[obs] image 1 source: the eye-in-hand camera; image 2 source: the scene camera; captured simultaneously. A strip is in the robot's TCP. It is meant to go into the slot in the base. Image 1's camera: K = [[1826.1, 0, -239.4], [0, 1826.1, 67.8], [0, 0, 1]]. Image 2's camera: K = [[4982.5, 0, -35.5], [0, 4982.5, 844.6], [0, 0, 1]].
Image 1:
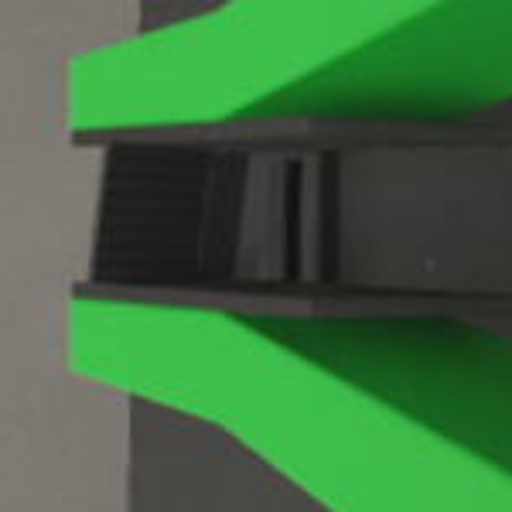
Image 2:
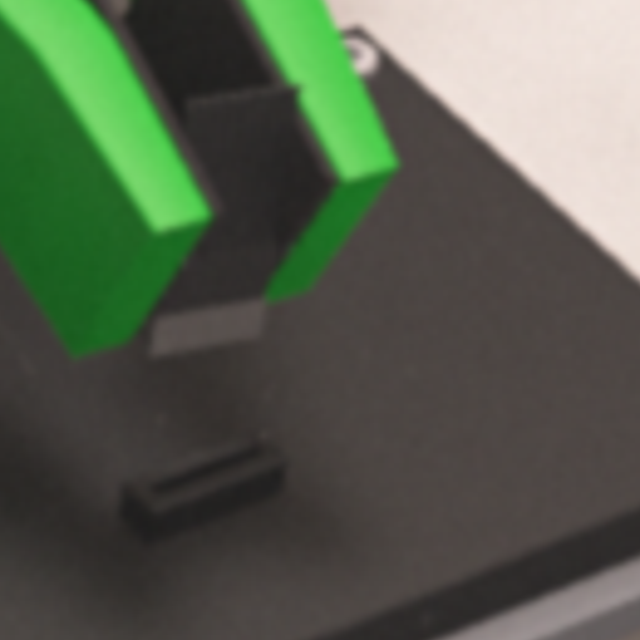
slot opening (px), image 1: (292, 222)
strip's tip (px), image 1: (261, 217)
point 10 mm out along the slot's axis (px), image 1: (235, 212)
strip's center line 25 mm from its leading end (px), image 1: (98, 211)
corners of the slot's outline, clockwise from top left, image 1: (286, 161), (299, 160), (298, 284), (284, 284)
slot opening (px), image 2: (205, 467)
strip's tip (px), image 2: (202, 344)
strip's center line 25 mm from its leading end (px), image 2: (244, 94)
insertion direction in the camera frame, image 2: [-0.06, 0.70, 0.71]
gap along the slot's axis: 11.2 mm
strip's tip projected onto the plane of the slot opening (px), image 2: (191, 445)
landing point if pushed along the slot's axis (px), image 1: (324, 228)
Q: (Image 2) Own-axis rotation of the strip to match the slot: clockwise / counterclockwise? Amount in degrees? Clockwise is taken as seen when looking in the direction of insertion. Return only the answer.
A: counterclockwise, 9 degrees
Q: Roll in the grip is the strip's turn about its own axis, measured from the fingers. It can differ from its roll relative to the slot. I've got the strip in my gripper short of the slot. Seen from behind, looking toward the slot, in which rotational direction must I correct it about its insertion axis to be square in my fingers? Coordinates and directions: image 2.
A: Counter-clockwise
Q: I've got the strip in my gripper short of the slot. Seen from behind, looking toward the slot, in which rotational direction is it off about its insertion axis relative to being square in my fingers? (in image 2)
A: Clockwise
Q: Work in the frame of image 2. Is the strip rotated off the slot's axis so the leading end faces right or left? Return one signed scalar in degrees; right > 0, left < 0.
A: -2
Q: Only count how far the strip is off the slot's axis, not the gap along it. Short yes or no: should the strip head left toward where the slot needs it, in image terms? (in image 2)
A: No
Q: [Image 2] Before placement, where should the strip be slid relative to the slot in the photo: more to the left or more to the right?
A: It should be slid more to the right.
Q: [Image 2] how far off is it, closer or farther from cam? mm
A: farther, 2.7 mm
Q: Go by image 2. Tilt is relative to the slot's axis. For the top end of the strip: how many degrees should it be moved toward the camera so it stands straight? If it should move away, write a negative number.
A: +3°
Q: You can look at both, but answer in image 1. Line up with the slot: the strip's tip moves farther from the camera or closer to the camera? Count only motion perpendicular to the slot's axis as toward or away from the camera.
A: farther
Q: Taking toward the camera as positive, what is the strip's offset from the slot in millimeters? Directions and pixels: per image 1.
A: 3.1 mm
